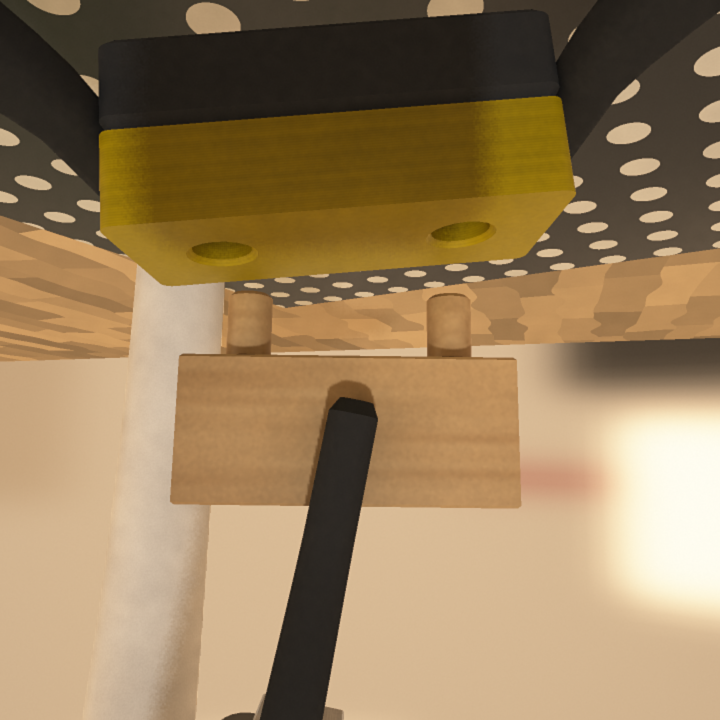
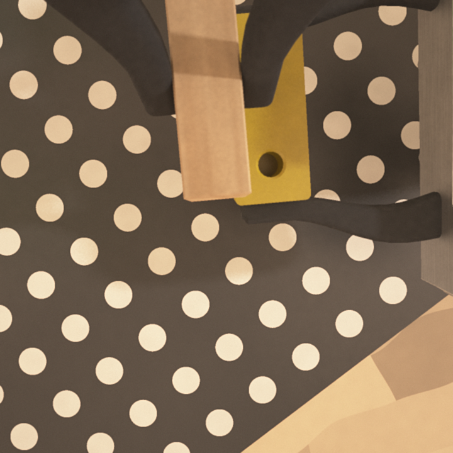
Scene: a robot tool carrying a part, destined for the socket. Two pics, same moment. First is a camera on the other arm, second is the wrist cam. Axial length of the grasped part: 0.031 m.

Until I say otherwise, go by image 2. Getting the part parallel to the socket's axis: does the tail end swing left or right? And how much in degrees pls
1° right
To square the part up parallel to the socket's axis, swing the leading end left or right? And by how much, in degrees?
1° left
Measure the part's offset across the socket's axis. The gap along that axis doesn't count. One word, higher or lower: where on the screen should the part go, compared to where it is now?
higher
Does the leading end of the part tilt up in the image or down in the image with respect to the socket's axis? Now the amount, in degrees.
5° down
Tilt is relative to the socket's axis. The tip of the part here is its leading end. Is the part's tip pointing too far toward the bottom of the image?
Yes
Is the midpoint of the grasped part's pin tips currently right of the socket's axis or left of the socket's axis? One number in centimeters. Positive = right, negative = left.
-1.62
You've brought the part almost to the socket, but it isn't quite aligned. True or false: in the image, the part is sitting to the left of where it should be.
True
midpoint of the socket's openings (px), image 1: [342, 245]
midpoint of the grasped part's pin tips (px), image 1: [349, 296]
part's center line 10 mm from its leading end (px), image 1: [348, 360]
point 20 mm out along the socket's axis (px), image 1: [355, 400]
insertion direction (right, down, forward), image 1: [-0.08, -0.98, 0.16]
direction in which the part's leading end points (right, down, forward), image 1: [0.01, -0.99, 0.16]
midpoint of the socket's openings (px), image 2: [267, 110]
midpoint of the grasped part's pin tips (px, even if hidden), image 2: [211, 116]
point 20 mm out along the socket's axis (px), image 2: [279, 95]
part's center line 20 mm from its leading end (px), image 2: [208, 92]
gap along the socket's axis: 0.23 cm
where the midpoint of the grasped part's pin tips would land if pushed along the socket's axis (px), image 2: [211, 117]
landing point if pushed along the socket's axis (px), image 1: [348, 282]
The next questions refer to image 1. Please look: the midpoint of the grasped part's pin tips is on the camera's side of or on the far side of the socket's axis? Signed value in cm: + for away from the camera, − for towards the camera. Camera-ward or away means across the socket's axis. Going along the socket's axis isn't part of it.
1.63
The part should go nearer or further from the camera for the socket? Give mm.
Nearer, 16.3 mm.
